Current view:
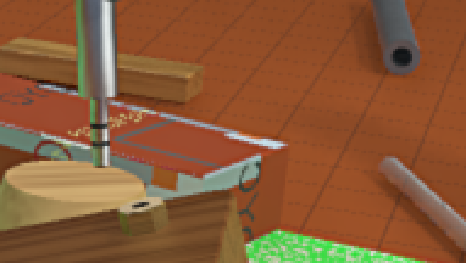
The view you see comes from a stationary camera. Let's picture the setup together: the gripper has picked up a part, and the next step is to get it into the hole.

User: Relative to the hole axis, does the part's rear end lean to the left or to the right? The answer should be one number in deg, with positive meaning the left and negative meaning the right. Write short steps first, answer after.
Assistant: Tip at (101, 166)
30 mm back along its center line: (95, 11)
If it were straight, that would be at (65, 16)
The difference has a component of 30.3 px to the right
At about 5.32 px/mm, that's 30.3 / 5.32 = 5.7 mm
Its rear end leans asin(5.7 / 30) = 11° that way, so its tip points to the left
Answer: -11
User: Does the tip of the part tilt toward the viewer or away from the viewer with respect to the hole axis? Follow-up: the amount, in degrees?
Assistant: 1° toward
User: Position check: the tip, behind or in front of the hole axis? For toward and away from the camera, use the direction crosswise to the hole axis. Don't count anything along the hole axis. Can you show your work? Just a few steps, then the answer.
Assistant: Tip at (101, 166), hole at (140, 205)
Gap along the axis ≈ 10.5 mm
Pushed straight in, it lands at (113, 217)
Its miss has a component of 6.1 px toward the viewer
Scale that way ≈ 1.34 px/mm
Offset = 6.1 / 1.34 = 4.6 mm
Answer: In front
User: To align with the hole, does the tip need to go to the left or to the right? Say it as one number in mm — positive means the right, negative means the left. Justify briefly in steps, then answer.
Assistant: Tip at (101, 166), hole at (140, 205)
Gap along the axis ≈ 10.5 mm
Pushed straight in, it lands at (113, 217)
Its miss has a component of 29.0 px to the left
Scale that way ≈ 5.14 px/mm
Offset = 29.0 / 5.14 = 5.6 mm
Answer: 5.6
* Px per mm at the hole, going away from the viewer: 1.3
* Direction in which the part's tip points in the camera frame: [0.06, 0.96, 0.28]
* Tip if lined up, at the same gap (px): (128, 154)
